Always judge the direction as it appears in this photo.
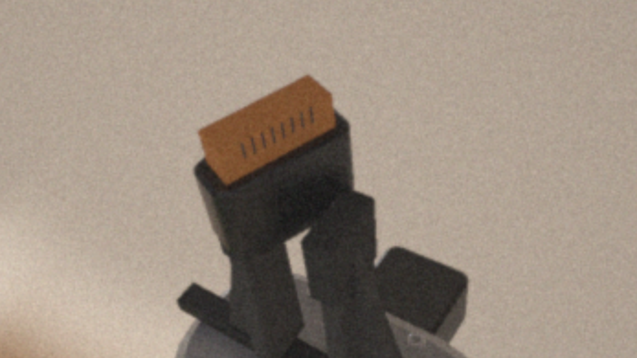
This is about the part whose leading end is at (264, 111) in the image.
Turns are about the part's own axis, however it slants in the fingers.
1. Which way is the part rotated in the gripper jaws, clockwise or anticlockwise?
Clockwise
